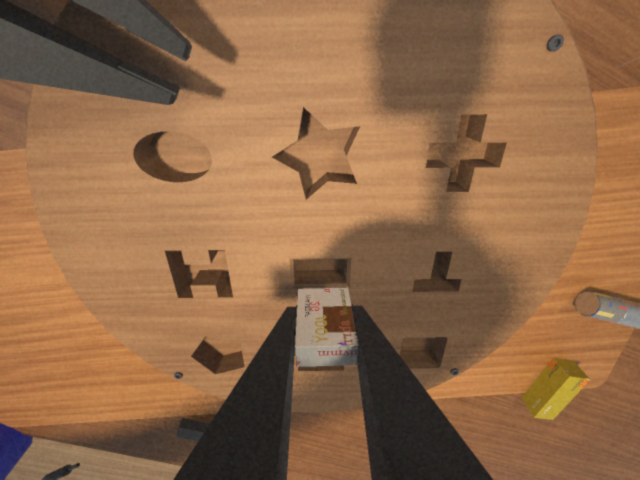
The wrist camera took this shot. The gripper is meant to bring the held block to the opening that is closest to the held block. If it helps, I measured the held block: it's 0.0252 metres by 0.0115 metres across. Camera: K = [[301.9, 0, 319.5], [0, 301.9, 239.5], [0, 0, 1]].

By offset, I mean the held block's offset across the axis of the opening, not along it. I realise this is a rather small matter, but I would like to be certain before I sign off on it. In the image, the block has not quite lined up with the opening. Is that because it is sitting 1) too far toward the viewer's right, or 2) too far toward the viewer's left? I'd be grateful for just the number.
1
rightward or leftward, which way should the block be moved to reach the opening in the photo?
leftward
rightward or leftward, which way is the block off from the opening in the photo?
rightward
